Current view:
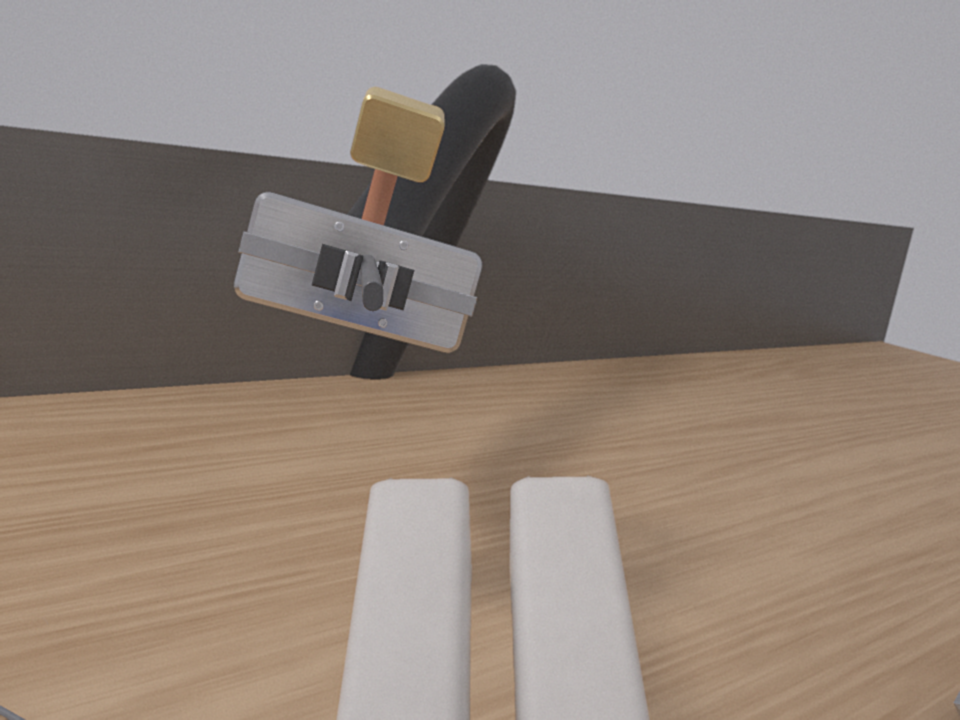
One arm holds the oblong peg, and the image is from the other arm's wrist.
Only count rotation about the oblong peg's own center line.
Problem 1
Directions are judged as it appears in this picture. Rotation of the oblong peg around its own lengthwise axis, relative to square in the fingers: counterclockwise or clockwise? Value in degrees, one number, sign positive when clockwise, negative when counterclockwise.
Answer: -13.4
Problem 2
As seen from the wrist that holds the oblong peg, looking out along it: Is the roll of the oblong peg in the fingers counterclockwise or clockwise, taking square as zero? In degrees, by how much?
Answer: 13.4° clockwise
